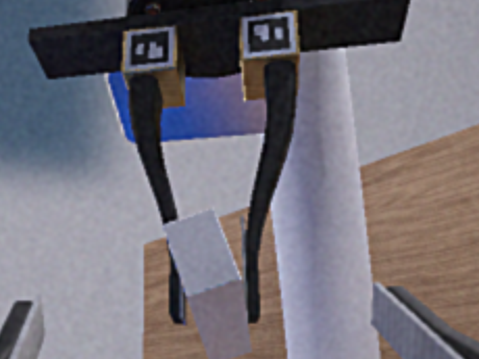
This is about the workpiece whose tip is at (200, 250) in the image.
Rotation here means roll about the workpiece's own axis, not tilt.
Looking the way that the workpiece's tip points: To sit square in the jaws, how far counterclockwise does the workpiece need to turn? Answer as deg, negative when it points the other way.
18

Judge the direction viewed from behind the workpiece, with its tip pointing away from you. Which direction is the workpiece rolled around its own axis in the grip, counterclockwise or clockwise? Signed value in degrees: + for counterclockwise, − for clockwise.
-18

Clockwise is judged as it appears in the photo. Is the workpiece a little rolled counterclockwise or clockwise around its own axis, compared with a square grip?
Counterclockwise

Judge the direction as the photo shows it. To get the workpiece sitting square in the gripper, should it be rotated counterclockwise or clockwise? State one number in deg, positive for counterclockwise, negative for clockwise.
-18
